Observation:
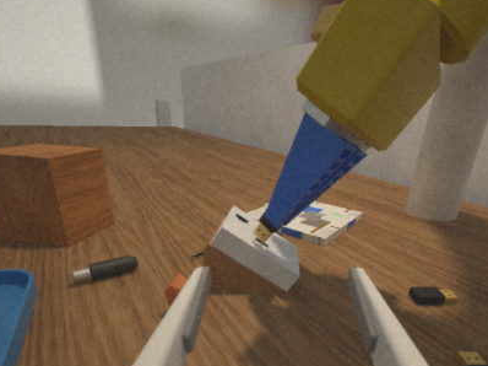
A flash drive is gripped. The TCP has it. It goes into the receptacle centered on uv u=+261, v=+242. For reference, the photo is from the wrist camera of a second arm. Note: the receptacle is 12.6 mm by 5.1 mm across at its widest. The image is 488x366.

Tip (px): x=258, y=237
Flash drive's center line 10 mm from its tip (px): x=265, y=228
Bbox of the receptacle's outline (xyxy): [255, 237, 268, 247]
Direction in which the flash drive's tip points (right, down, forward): [-0.58, 0.71, 0.40]
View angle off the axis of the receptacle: 68°
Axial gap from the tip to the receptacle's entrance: 6.1 mm
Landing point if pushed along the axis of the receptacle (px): x=254, y=243
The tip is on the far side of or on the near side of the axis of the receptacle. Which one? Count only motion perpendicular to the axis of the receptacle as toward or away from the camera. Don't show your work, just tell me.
Near side
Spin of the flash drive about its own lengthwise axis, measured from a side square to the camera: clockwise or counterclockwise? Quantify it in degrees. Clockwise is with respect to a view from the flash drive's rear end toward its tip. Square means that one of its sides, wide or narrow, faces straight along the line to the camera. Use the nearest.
Can't tell exactly from this view: somewhere between 36° clockwise and 2° counterclockwise. A closer look or another angle would help.
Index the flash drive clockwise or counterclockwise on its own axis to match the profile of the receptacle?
Counterclockwise
